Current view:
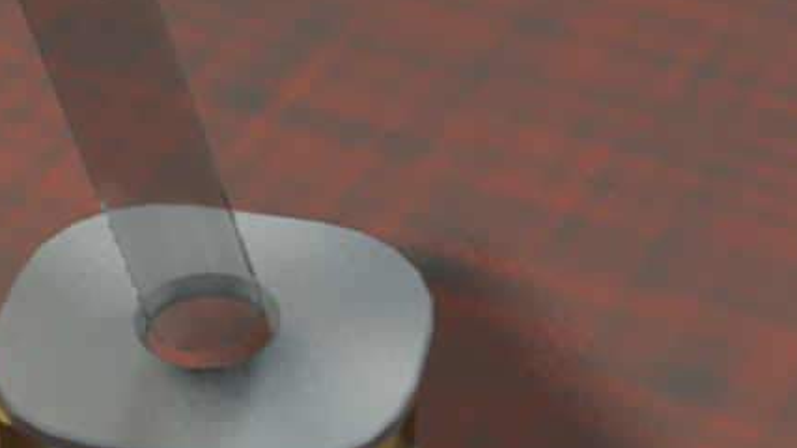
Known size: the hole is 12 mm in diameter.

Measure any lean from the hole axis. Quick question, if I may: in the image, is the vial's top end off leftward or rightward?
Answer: It is off 14° leftward.
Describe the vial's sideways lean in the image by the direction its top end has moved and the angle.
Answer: Left, 14°
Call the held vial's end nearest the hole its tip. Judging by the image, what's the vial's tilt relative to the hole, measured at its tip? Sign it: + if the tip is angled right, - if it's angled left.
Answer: 14°
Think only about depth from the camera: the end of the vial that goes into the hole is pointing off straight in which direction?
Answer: Away from the camera
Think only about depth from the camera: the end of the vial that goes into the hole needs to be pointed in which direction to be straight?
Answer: Toward the camera
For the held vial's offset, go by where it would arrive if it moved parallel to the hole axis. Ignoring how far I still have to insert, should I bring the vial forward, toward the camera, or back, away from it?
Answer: I should bring it back.
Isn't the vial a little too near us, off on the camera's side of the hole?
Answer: Yes
